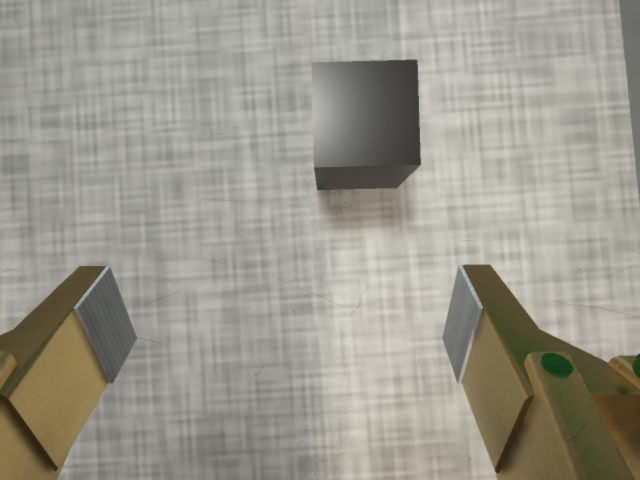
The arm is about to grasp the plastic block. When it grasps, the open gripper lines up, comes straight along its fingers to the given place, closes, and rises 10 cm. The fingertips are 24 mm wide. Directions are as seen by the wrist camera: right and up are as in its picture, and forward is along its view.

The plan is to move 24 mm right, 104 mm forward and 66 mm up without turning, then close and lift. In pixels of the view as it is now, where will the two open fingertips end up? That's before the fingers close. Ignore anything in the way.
[271, 144] and [428, 142]

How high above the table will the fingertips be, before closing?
51 mm

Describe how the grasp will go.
It's held firmly, and lifts cleanly.

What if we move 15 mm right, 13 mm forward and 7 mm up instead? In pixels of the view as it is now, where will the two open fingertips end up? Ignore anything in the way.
[200, 271] and [486, 270]

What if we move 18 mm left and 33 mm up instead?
[53, 171] and [377, 169]

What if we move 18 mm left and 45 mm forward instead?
[138, 284] and [359, 283]

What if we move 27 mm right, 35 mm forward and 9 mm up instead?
[256, 259] and [496, 258]
